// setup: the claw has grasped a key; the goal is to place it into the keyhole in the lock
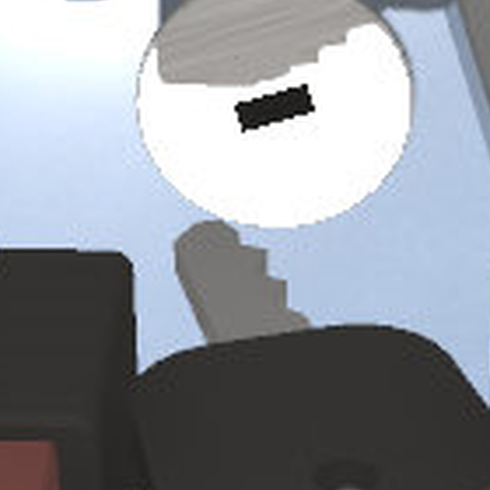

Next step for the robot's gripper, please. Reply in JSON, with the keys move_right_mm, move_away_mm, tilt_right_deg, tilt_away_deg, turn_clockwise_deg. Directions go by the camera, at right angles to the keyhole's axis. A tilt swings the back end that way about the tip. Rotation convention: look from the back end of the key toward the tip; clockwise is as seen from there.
{"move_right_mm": 4.8, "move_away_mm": -1.9, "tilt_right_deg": -16, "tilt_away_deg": 8, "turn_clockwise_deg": -18}
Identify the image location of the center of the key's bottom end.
(208, 235)
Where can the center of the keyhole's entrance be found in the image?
(274, 107)
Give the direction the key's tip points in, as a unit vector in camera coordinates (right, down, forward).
[-0.28, -0.23, 0.93]
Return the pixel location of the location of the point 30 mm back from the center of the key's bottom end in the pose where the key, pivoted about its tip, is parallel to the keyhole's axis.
(175, 479)
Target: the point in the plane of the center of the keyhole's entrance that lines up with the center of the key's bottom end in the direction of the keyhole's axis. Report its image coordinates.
(224, 120)
